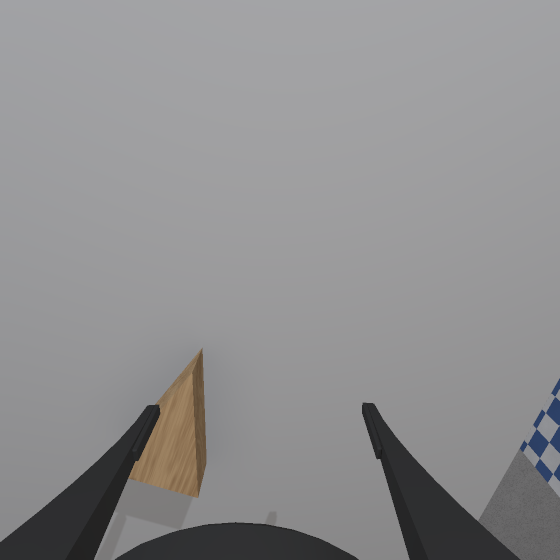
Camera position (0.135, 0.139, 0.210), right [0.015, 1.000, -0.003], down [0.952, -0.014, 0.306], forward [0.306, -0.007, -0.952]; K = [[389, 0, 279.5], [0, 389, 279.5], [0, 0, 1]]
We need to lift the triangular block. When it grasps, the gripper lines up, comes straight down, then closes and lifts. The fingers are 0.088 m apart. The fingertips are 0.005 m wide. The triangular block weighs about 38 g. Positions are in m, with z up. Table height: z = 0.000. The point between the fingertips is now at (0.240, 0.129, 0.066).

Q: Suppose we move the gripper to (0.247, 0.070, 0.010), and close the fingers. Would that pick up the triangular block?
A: Yes.

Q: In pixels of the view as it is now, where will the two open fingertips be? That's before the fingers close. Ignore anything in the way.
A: (88, 361) and (240, 360)

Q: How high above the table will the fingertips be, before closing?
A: 0.010 m

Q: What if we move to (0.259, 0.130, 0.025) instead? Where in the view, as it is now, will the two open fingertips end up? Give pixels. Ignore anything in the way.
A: (187, 393) and (347, 391)
